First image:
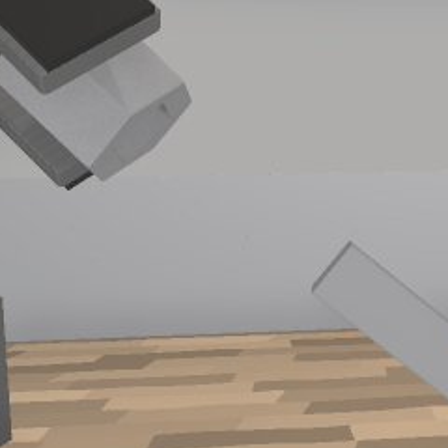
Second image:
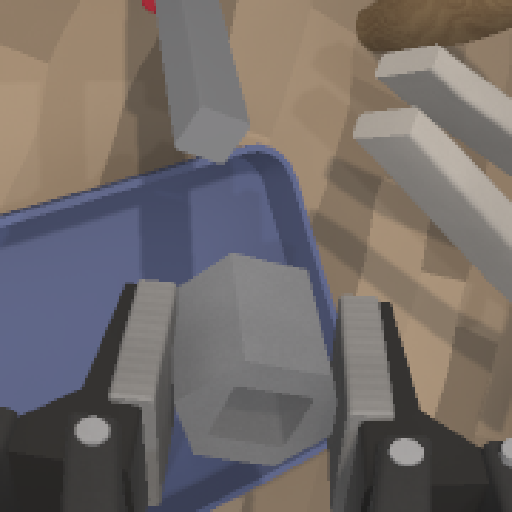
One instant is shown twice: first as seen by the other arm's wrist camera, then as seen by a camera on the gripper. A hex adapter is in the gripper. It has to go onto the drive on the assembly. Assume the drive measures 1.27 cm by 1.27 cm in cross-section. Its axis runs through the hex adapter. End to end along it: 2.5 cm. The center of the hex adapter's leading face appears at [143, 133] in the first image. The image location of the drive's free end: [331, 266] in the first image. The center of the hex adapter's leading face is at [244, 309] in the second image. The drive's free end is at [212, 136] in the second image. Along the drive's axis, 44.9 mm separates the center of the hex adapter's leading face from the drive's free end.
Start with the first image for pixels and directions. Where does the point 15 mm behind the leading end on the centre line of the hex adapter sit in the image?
[86, 79]
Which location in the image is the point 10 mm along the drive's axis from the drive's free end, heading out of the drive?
[292, 235]
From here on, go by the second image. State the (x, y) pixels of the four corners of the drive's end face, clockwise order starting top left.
[201, 105], [252, 124], [222, 165], [172, 147]
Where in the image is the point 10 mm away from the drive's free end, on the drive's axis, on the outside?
[218, 167]
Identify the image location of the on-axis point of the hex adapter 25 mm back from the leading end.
[260, 417]
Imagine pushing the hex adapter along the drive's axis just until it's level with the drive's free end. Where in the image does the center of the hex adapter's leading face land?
[210, 145]
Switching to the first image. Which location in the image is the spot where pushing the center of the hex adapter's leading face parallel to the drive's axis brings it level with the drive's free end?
[323, 275]
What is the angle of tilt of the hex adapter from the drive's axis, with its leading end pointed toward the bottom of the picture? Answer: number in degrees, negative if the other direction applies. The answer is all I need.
5.5
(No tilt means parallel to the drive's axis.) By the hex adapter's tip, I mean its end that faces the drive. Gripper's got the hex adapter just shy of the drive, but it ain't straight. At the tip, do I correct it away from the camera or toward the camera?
Away
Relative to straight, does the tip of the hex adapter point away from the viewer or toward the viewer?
toward
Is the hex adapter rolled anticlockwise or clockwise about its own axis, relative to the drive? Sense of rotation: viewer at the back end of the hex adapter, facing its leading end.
anticlockwise
